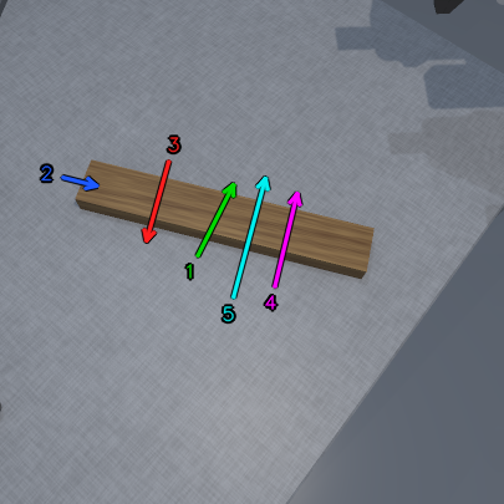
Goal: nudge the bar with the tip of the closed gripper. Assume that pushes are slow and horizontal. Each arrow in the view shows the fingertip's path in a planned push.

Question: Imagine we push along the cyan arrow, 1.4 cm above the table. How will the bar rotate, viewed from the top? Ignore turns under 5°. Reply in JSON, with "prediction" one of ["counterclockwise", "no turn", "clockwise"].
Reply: {"prediction": "counterclockwise"}

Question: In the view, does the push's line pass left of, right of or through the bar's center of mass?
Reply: Right of it

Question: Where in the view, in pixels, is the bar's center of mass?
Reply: (223, 218)

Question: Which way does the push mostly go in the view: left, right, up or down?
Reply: up

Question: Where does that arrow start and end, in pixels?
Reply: From (233, 297) to (265, 178)
